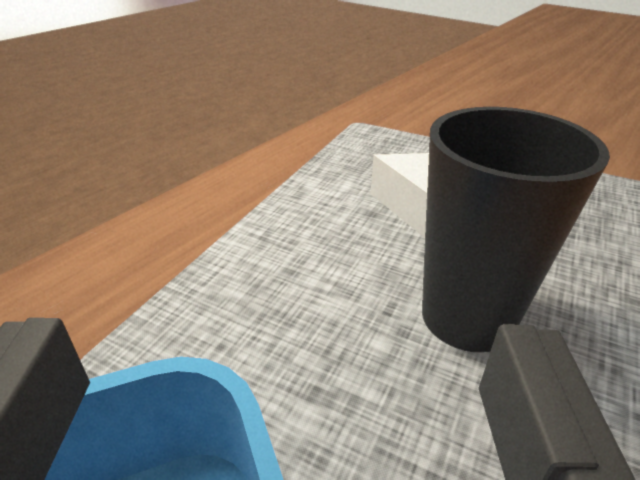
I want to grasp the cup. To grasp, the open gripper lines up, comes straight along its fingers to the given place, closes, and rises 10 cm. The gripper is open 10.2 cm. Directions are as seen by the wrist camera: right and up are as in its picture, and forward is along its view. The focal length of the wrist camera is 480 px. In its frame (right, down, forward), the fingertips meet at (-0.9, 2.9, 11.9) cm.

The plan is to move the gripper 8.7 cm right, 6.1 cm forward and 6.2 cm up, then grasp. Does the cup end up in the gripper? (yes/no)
yes
